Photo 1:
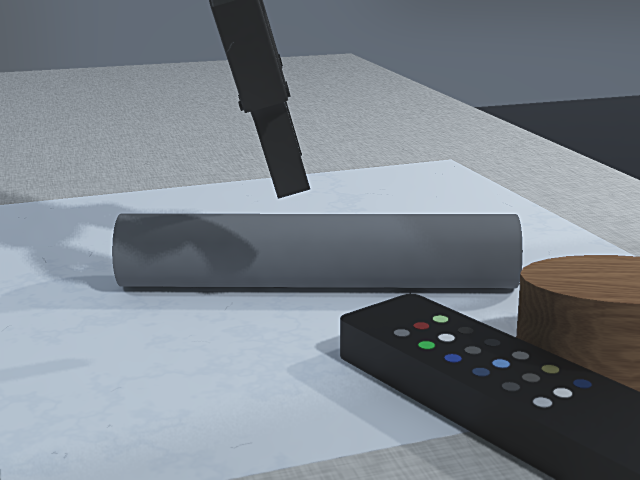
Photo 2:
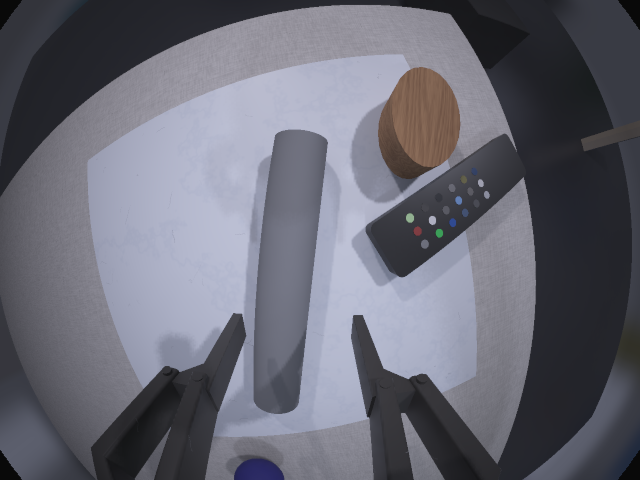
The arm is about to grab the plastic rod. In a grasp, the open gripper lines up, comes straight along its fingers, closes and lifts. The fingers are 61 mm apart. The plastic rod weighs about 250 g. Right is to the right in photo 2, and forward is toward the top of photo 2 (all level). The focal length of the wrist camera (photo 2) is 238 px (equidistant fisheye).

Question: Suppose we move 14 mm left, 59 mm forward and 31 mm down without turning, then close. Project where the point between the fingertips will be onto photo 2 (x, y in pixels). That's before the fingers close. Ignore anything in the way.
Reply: [278, 222]

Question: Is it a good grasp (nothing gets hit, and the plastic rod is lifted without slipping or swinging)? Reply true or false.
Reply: false

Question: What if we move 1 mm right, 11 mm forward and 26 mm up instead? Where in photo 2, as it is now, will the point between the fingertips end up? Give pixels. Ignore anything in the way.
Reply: [294, 327]
